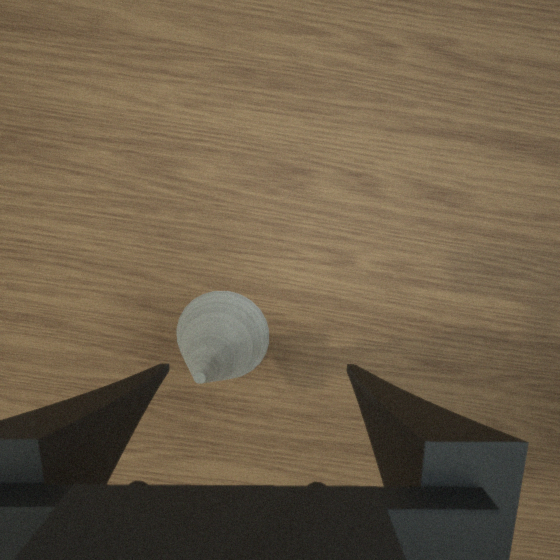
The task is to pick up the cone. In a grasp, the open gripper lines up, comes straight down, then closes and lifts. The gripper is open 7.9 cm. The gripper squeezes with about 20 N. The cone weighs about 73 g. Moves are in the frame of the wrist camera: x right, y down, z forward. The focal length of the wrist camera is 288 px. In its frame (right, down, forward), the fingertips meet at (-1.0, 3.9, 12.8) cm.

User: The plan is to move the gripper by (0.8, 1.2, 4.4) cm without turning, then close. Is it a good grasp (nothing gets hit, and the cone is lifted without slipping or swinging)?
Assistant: No.

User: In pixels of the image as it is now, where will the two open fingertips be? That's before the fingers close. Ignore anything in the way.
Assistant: (211, 364) and (343, 364)
